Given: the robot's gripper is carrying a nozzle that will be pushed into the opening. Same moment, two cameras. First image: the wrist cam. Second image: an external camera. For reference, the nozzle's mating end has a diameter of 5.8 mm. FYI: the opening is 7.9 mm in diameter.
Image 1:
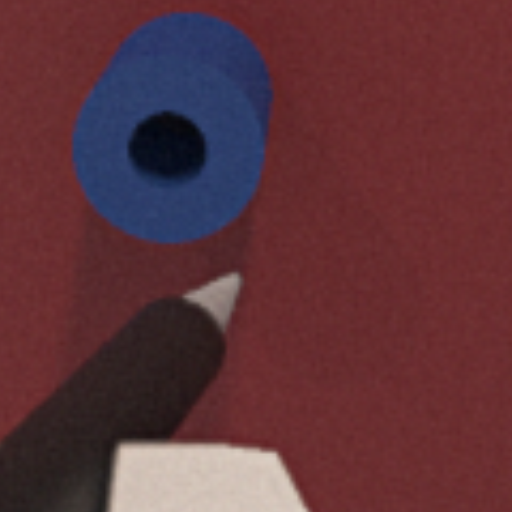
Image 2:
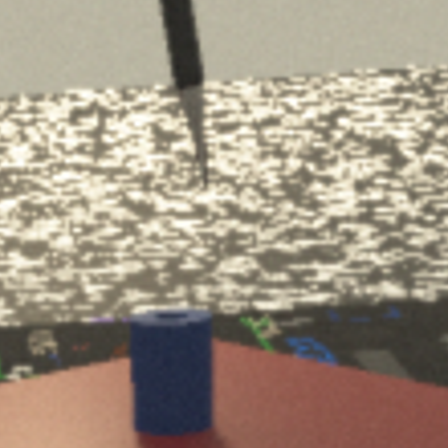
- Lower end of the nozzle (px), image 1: [234, 280]
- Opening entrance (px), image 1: [167, 150]
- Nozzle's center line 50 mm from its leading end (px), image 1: [87, 444]
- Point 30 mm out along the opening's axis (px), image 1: [136, 235]
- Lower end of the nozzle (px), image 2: [207, 190]
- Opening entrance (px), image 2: [170, 316]
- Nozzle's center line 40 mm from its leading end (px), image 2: [178, 14]
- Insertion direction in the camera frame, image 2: [0.07, 0.94, 0.32]
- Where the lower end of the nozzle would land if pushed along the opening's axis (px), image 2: [209, 315]
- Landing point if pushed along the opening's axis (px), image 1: [249, 191]

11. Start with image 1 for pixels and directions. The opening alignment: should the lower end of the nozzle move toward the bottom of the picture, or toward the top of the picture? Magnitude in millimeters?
Up, 4 mm

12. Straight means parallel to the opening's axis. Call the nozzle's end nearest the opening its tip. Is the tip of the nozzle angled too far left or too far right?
Too far right

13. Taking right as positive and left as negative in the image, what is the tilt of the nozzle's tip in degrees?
6.7°

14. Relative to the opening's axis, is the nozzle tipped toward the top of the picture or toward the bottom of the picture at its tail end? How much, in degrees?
Up, 6.6°

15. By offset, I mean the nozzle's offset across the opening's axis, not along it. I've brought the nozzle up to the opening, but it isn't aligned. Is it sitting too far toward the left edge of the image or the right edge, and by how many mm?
The right edge, 8 mm

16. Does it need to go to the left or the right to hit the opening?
left

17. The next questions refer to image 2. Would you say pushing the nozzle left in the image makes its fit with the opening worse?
No

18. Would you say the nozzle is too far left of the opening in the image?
No
